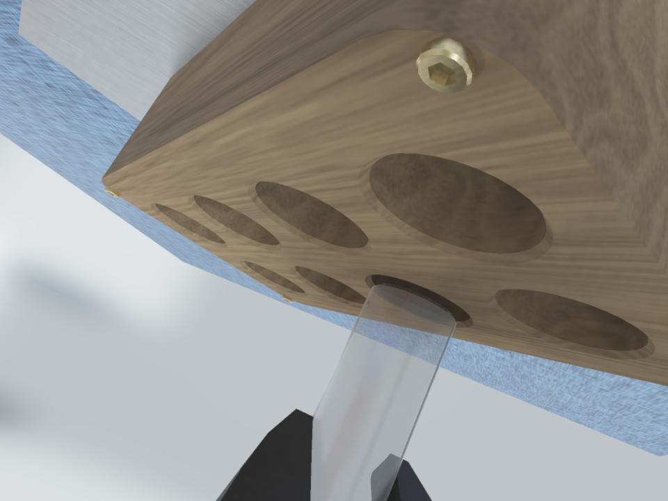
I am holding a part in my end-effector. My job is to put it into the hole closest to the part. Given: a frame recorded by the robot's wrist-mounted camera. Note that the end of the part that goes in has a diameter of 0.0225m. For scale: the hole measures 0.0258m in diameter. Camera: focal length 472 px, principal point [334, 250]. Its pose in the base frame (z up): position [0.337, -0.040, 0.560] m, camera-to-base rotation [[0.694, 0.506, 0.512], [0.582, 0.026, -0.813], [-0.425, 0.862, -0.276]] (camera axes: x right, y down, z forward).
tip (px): [414, 303]
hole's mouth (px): [417, 302]
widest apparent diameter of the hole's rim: 107 px
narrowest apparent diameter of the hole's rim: 26 px
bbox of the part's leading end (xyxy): [377, 283, 453, 321]
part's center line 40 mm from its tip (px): [346, 461]
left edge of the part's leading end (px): [377, 286]
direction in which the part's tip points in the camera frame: [0.43, -0.86, 0.28]
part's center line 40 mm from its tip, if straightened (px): [347, 461]
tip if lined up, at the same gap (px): [416, 302]

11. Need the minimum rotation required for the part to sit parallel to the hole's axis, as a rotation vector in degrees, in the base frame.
[0, 0, 0]

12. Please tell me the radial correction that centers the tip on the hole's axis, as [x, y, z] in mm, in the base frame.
[-0.5, 1.3, 0.0]

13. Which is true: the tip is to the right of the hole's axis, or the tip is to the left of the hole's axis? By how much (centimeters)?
left, 0.05 cm

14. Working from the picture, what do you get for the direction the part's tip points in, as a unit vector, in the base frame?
[0.01, 0.00, -1.00]

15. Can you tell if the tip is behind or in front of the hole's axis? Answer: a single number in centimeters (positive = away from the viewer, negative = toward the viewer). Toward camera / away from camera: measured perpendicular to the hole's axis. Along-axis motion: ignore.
0.12
